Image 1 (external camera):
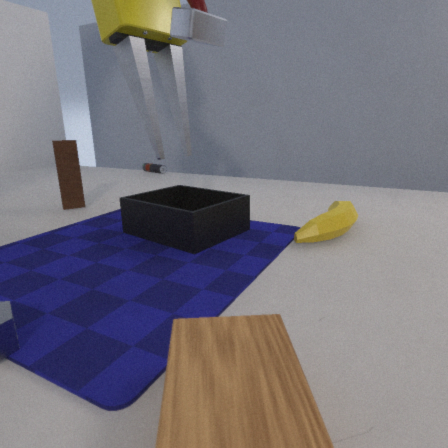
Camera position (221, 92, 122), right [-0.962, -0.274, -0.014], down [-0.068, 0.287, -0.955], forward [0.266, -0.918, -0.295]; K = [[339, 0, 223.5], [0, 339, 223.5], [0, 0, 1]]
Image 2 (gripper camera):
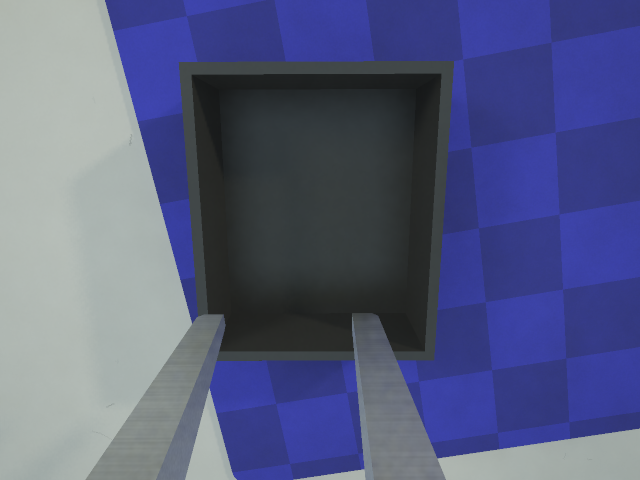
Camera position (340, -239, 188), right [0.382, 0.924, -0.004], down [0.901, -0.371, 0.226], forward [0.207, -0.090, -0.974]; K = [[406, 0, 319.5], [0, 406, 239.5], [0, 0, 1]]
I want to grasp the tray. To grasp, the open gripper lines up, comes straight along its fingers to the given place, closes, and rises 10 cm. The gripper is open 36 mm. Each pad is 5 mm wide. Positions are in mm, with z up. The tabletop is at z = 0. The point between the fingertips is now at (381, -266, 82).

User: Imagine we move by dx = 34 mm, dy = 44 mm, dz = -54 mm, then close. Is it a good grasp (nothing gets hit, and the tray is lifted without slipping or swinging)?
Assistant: Yes

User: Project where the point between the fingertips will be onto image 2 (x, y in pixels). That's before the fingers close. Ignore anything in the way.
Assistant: (426, 298)

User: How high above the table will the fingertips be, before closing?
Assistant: 28 mm

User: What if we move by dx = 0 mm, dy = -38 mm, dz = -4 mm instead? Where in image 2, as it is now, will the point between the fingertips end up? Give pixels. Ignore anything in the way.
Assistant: (174, 357)

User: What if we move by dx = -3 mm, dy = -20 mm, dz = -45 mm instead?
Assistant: (246, 282)

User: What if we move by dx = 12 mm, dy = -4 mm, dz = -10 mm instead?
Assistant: (294, 344)

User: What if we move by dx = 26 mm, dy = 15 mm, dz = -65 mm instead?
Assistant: (353, 297)
